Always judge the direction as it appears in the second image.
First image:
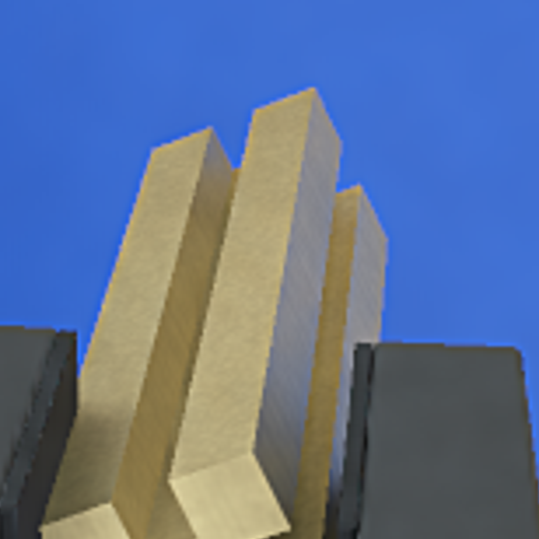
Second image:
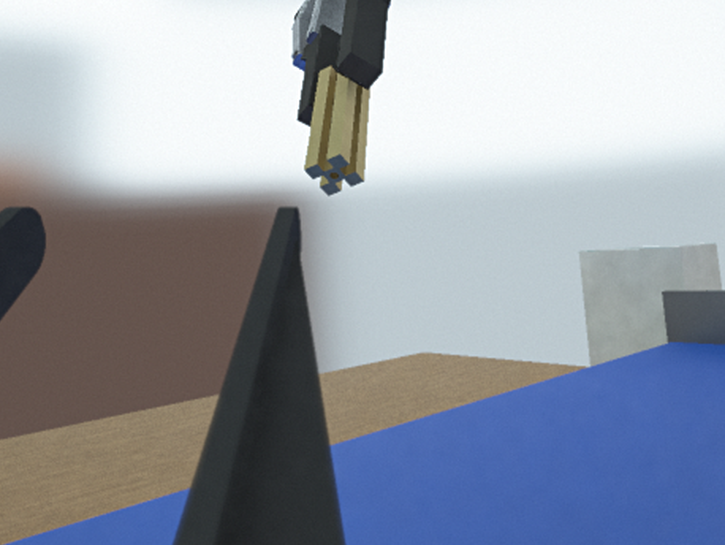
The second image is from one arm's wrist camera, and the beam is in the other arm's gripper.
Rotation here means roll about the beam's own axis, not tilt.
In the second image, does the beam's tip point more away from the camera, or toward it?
toward
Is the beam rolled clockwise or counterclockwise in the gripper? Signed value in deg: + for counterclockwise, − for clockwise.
-24.1
